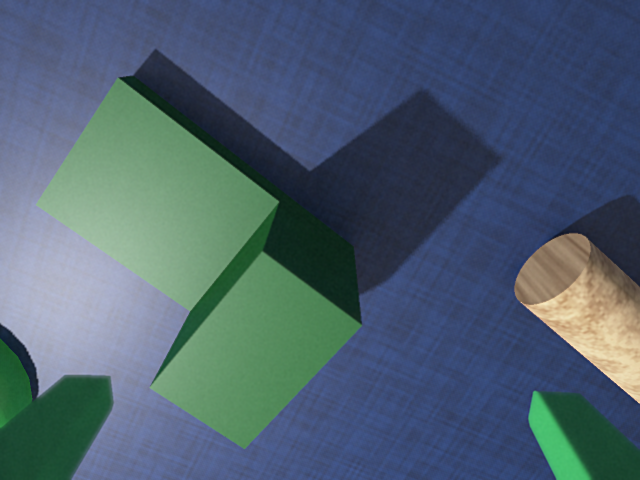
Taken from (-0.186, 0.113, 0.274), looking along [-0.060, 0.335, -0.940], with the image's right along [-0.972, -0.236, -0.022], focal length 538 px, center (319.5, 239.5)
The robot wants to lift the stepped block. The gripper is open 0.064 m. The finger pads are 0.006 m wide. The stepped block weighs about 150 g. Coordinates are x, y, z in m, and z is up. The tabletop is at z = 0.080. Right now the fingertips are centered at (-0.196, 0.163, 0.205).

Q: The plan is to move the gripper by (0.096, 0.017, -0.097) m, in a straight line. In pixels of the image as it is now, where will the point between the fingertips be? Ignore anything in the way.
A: (25, 192)

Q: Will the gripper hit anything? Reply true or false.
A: false

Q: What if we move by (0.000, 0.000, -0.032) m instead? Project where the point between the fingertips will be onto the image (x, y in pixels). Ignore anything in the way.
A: (323, 302)
